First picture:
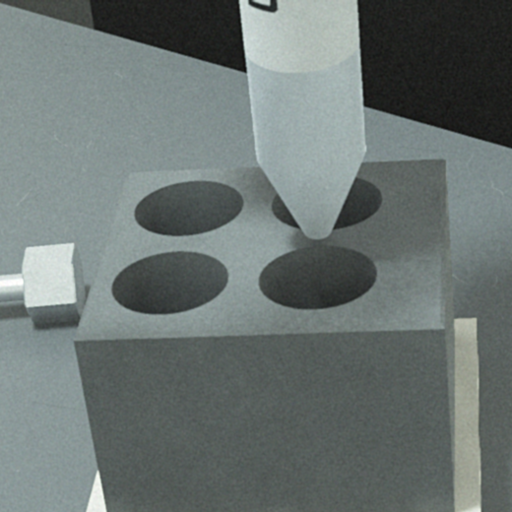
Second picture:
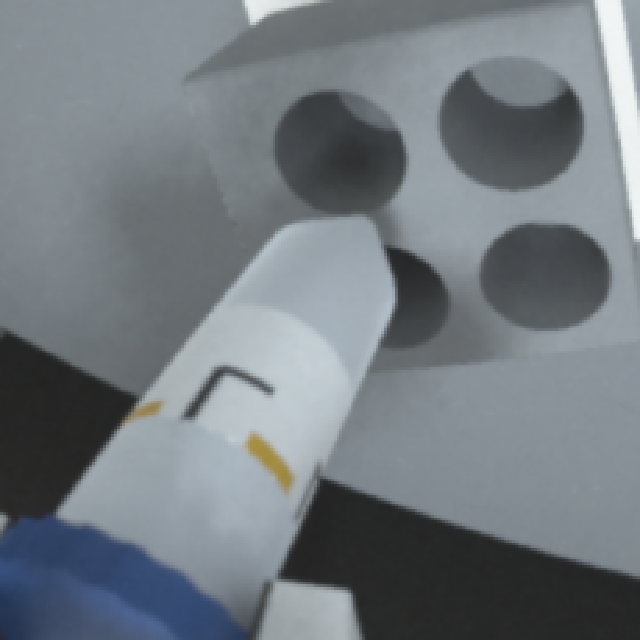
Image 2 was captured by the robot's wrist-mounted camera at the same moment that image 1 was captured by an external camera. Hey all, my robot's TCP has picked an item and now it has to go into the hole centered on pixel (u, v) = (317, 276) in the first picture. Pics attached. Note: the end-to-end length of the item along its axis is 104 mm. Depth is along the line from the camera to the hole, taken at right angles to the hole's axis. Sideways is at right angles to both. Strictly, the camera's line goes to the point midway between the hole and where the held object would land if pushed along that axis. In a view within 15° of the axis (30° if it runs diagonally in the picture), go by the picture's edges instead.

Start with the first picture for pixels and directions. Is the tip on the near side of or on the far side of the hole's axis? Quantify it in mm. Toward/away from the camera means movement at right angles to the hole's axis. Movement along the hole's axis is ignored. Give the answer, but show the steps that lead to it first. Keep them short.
The first picture: tip at [317, 231], hole at [317, 276]
The second picture: tip at [361, 229], hole at [339, 155]
Let g be the gap along the axis, d the offset away from the first picture's camera, and s the offset to the right in the first picture
s ≈ 1.1 mm
In the first picture it looks 10.8 mm out along the axis: 0.85 g + 0.53 d = 10.8
In the second picture it looks 11.7 mm across the axis (right is positive): 0.79 d - 0.61 s = 11.7
Solving: g = 2.9 mm, d = 15.7 mm
Final answer: 15.7 mm to the far side
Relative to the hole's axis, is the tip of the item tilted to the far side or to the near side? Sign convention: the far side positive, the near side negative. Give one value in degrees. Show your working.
If it were straight, the item would be seen about 60° from end-on
It's seen about 55° from end-on
Its tail end leans 60 - 55 = 5° to the near side, so its tip points to the far side
Final answer: 5
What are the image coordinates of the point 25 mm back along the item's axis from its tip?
[310, 144]
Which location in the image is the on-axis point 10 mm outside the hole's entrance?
[314, 240]
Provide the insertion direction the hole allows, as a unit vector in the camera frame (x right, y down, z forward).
[0.09, 0.84, 0.53]
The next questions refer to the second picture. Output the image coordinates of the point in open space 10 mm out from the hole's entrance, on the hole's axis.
[325, 177]
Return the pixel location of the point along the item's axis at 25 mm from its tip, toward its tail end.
[322, 290]
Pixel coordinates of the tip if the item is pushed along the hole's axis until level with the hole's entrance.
[364, 222]
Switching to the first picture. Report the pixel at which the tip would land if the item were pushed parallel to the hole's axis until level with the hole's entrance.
[318, 242]
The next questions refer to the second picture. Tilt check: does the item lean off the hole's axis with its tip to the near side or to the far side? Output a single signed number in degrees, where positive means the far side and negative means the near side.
3
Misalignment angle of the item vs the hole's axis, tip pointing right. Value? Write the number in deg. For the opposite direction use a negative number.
4
